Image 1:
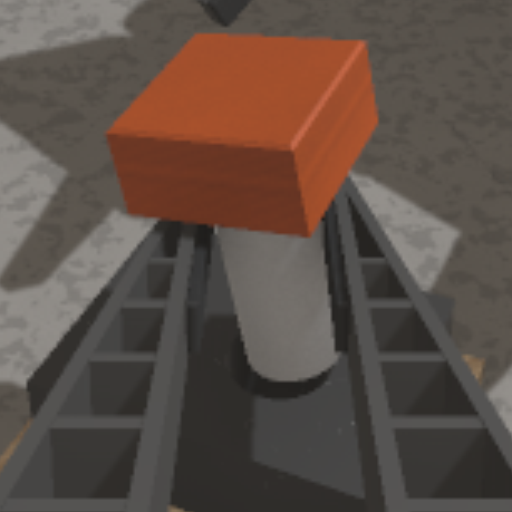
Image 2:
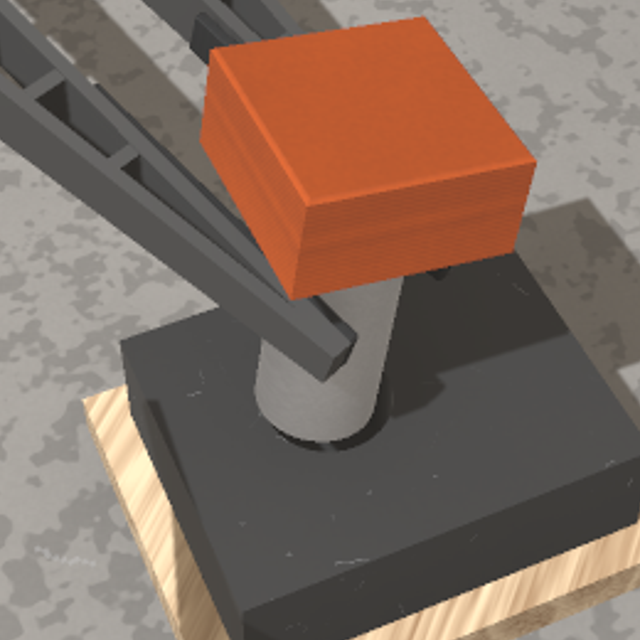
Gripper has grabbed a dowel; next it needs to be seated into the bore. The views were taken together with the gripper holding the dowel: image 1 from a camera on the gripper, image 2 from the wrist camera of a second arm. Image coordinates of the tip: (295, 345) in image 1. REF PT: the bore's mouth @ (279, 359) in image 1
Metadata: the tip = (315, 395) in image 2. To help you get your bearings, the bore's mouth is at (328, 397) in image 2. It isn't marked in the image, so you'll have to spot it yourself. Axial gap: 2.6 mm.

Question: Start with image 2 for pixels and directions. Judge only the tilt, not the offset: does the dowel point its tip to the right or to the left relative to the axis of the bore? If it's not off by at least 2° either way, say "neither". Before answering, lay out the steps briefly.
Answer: Tip at (315, 395)
30 mm back along its center line: (352, 197)
If it were straight, that would be at (310, 216)
The difference has a component of 42.7 px to the right
At about 9.84 px/mm, that's 42.7 / 9.84 = 4.3 mm
Its upper end leans asin(4.3 / 30) = 8° that way, so its tip points to the left
=> left

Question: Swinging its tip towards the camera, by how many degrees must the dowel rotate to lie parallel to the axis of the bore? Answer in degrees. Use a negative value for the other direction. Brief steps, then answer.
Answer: If it were straight, the dowel would be seen about 37° from end-on
It's seen about 43° from end-on
Its upper end leans 43 - 37 = 6° further from the camera, so its tip points nearer to the camera
=> -6

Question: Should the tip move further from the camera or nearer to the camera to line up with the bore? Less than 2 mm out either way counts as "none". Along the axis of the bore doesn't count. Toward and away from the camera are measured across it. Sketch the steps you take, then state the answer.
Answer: Image 2: tip at (315, 395), bore at (328, 397)
Image 1: tip at (295, 345), bore at (279, 359)
Let g be the gap along the axis, d the offset away from image 2's camera, and s the offset to the right in image 2
s ≈ -1.5 mm
In image 2 it looks 0.3 mm out along the axis: 0.59 g + 0.8 d + 0.01 s = 0.3
In image 1 it looks 1.8 mm out along the axis: 0.71 g - 0.5 d + 0.5 s = 1.8
Solving: g = 2.5 mm, d = -1.5 mm
=> none
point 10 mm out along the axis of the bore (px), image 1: (280, 305)
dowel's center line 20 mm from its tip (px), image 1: (270, 231)
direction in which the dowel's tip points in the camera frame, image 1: [0.17, 0.86, 0.47]
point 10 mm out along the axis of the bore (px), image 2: (327, 343)
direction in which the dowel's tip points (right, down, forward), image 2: [-0.13, 0.76, 0.63]
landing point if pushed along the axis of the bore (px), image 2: (315, 408)
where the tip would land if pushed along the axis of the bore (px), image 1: (295, 359)

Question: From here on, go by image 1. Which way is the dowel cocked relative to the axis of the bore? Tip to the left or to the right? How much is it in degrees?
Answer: 10° right
